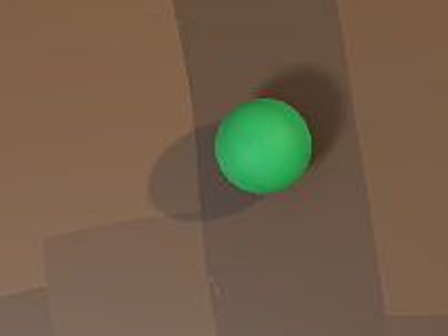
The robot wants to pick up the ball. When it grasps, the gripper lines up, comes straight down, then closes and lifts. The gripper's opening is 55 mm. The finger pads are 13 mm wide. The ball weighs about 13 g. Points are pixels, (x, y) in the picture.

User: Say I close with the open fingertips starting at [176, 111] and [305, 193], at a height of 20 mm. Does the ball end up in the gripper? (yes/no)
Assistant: yes
